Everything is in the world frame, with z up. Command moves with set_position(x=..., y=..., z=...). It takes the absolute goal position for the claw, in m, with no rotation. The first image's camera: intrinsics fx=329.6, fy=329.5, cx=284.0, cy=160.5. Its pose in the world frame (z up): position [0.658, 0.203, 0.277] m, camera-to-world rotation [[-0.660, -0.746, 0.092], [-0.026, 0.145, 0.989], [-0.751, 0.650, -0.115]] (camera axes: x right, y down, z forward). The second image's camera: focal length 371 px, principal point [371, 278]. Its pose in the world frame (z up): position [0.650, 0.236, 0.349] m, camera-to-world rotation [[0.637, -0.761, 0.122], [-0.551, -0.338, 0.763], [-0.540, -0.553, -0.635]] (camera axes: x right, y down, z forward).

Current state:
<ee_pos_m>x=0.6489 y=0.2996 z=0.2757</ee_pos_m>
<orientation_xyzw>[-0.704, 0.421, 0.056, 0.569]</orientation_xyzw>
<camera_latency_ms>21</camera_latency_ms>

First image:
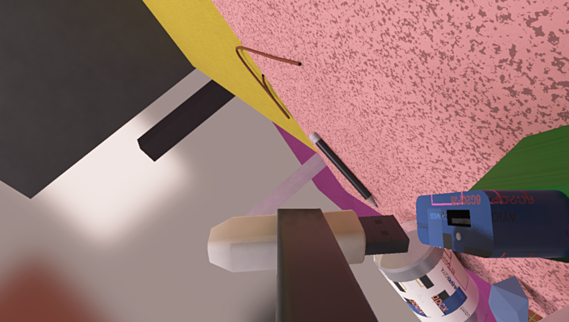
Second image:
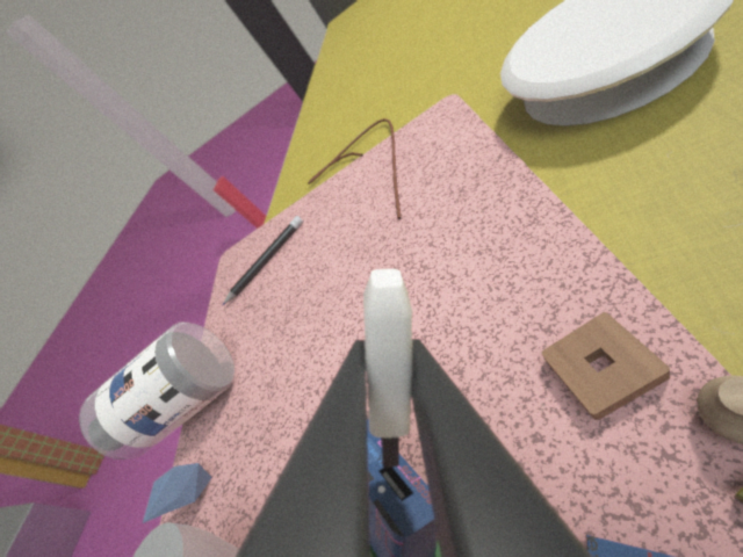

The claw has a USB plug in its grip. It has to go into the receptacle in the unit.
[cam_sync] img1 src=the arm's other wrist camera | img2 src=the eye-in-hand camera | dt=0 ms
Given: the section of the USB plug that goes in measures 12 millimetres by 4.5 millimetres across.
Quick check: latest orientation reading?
[-0.704, 0.421, 0.056, 0.569]

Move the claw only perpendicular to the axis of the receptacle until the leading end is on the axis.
set_position(x=0.6519, y=0.3009, z=0.2731)

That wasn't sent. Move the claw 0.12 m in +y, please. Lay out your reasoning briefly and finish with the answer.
Now at x=0.6489 y=0.2996 z=0.2757
Move by x=0.0000 y=0.1200 z=0.0000
x: 0.6489 + 0.0000 = 0.6489
y: 0.2996 + 0.1200 = 0.4196
z: 0.2757 + 0.0000 = 0.2757
=> set_position(x=0.6489, y=0.4196, z=0.2757)
